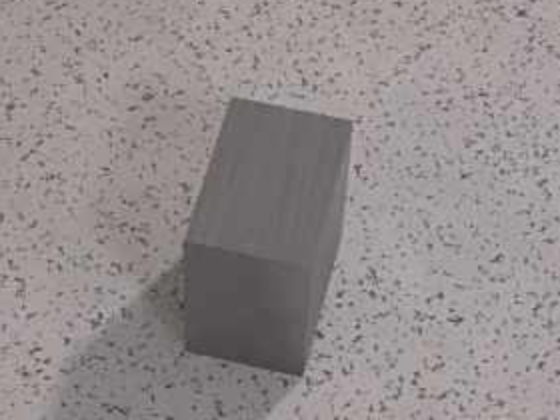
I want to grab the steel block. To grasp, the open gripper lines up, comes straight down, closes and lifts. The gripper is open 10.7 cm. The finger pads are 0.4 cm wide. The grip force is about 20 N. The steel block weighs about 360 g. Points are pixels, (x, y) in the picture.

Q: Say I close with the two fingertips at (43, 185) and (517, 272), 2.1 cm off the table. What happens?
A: It's held firmly, and lifts cleanly.
